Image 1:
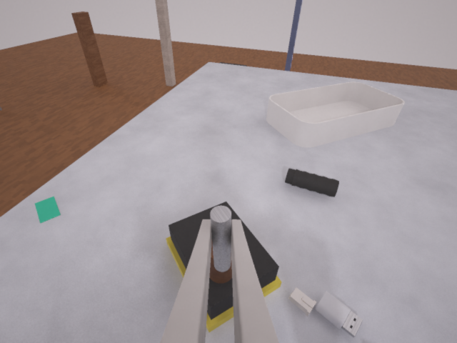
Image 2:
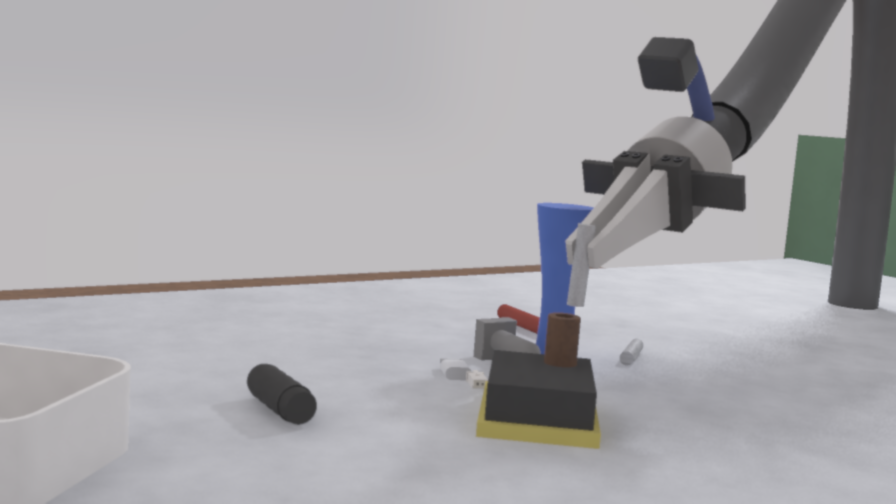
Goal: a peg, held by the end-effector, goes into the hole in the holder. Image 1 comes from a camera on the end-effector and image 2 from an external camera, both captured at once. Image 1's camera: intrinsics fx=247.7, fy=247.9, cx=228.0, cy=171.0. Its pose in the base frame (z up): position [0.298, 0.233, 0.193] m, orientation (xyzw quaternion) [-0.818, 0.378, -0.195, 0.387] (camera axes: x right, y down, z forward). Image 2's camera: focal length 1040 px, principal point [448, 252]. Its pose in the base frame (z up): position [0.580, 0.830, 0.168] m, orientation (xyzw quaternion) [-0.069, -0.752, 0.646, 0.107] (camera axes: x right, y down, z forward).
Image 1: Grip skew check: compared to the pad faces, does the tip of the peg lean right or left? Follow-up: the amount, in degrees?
right, 1.5°
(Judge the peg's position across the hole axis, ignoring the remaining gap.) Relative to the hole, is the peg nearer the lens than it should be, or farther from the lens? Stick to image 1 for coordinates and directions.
Nearer
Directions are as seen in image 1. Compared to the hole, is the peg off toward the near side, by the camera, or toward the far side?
Toward the near side, 13.5 mm.
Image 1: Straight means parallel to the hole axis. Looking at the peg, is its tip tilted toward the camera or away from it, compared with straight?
away
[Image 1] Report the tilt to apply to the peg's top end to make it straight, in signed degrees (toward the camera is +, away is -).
-3.1°
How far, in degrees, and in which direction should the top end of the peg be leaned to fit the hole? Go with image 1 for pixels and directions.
1.5° to the right
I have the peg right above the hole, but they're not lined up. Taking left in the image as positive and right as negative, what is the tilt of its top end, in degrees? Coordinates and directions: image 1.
1.5°
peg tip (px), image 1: [222, 263]
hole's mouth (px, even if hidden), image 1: [221, 248]
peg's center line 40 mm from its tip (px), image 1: [221, 222]
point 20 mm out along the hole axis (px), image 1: [221, 228]
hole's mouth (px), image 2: [564, 315]
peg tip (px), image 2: [575, 305]
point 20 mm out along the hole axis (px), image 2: [567, 280]
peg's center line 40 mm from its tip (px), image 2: [585, 236]
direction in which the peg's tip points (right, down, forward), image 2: [-0.12, 0.99, 0.11]
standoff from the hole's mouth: 4.3 mm
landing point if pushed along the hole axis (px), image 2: [574, 312]
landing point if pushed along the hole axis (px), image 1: [222, 267]
